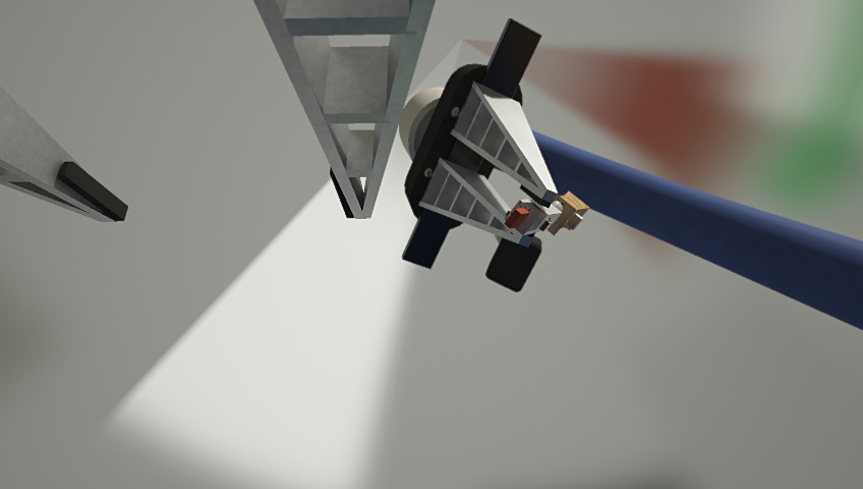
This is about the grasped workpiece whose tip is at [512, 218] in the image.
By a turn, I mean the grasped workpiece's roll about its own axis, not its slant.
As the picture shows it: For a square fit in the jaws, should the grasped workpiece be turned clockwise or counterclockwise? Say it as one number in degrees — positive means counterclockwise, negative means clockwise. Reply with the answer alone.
11
